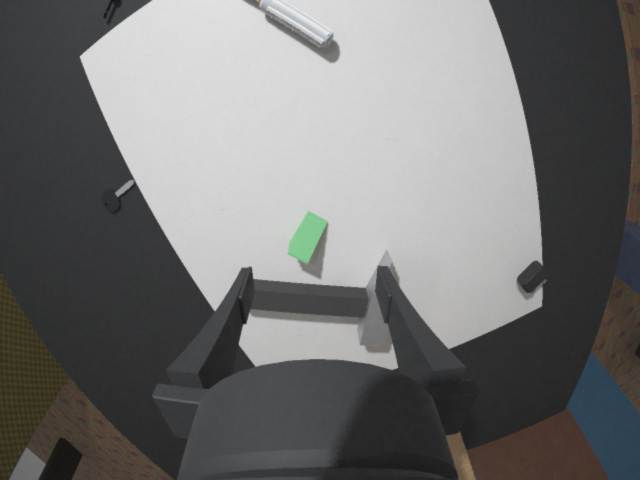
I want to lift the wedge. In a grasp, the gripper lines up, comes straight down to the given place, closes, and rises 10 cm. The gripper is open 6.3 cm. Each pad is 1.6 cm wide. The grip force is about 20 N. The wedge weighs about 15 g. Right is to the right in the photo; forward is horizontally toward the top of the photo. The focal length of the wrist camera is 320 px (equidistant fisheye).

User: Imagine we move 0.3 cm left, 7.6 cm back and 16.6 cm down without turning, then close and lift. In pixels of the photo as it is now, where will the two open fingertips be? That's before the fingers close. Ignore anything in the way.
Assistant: (282, 259) and (340, 258)

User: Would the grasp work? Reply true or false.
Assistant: false

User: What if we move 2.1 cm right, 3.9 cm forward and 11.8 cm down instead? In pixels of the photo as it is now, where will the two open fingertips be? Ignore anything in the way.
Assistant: (300, 160) and (377, 160)

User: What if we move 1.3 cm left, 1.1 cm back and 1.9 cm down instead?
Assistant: (239, 277) and (347, 277)

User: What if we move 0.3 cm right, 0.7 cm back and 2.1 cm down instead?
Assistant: (264, 270) and (373, 269)

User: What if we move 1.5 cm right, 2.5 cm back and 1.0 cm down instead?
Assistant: (286, 306) and (394, 304)

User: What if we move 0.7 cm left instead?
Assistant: (240, 279) and (362, 278)

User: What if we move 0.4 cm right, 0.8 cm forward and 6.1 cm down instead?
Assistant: (273, 221) and (367, 220)

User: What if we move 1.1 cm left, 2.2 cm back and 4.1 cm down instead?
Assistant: (250, 275) and (346, 274)

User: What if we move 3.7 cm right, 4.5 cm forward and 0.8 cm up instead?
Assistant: (327, 198) and (463, 200)
